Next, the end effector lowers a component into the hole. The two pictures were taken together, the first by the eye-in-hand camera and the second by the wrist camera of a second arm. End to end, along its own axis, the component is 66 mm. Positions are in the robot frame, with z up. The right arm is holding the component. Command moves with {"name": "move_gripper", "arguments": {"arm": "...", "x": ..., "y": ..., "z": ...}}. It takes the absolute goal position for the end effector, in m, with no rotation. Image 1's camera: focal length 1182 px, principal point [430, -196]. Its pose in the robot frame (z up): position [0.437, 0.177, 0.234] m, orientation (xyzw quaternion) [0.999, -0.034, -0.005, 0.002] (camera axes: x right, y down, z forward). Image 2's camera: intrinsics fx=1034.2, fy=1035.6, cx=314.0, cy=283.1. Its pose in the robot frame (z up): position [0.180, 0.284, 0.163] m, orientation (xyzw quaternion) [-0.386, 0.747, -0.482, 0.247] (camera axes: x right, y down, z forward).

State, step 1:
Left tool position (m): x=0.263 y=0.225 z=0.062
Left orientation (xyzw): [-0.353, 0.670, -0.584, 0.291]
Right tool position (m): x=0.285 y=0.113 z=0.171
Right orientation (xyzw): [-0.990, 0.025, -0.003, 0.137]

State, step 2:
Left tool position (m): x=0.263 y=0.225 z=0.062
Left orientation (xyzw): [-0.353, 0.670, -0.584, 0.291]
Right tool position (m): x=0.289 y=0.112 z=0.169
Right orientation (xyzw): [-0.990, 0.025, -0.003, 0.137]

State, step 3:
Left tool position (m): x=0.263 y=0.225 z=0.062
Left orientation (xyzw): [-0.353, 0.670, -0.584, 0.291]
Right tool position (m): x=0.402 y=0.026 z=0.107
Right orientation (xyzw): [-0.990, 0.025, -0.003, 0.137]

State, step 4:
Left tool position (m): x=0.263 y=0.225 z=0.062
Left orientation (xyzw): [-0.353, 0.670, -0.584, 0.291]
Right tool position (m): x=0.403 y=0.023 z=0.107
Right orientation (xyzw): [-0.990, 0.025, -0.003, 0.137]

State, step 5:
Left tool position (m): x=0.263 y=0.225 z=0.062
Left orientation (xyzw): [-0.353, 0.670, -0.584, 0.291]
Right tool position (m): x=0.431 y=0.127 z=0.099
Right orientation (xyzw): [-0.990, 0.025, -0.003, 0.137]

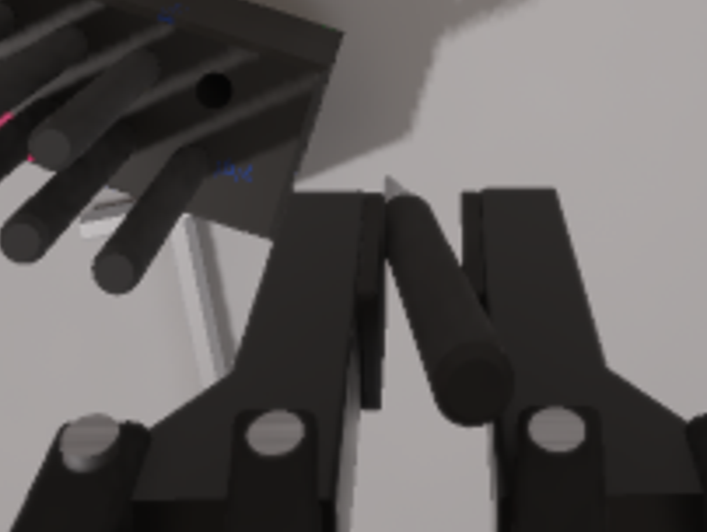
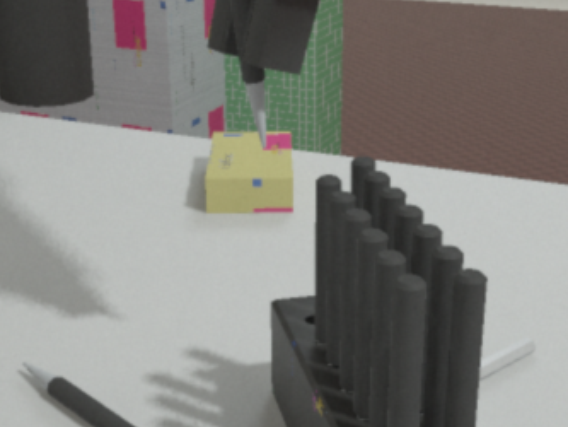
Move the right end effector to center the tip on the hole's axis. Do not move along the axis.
{"name": "move_gripper", "arguments": {"arm": "right", "x": 0.399, "y": 0.131, "z": 0.099}}

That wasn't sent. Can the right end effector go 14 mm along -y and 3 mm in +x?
{"name": "move_gripper", "arguments": {"arm": "right", "x": 0.434, "y": 0.113, "z": 0.099}}
